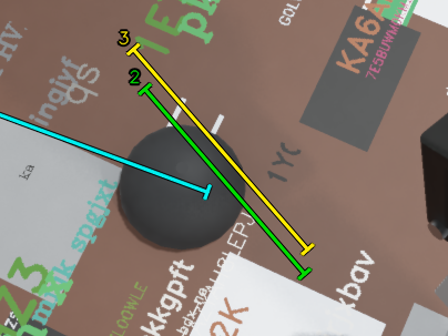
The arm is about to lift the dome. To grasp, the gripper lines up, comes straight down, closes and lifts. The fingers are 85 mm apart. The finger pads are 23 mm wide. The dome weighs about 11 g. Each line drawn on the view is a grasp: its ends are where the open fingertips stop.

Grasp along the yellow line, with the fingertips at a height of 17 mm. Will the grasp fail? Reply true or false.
true
